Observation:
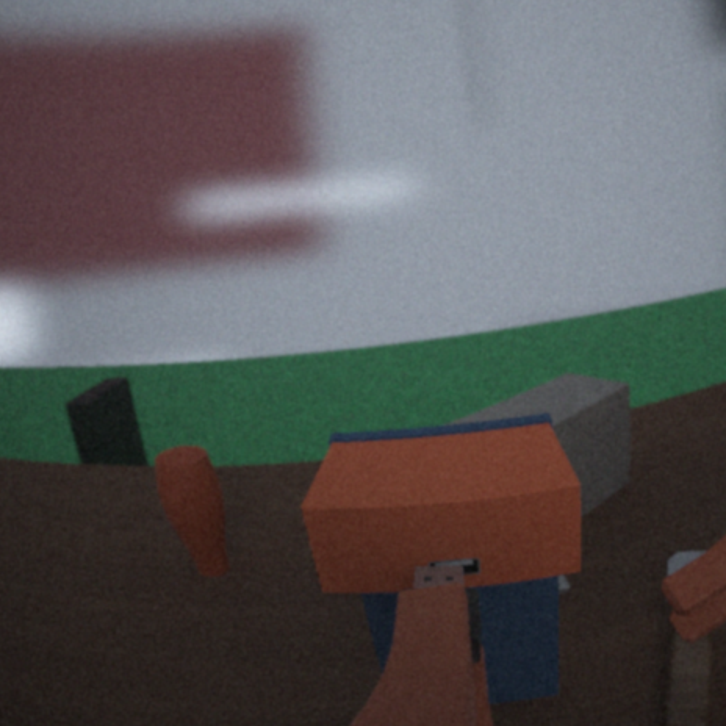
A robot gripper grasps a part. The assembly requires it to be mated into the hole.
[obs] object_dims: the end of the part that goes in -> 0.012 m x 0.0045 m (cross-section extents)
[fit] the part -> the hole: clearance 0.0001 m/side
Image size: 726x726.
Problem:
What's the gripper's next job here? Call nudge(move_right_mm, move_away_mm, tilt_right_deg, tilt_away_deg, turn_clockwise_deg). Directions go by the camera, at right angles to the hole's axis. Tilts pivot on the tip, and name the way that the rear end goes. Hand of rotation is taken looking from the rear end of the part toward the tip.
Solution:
nudge(4.0, 0.2, 0, 0, -4)
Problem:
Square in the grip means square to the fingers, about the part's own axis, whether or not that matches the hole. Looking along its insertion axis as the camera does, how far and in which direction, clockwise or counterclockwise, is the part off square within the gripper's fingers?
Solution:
It's 11° clockwise off square in the fingers.
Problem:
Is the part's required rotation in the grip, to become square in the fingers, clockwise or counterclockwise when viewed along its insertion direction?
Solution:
Counterclockwise
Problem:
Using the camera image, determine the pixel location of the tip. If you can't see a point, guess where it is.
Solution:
[439, 572]
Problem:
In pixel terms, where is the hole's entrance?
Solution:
[454, 568]
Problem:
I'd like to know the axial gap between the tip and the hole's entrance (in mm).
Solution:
2
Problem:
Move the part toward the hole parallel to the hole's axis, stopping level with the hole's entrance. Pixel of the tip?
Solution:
[439, 567]
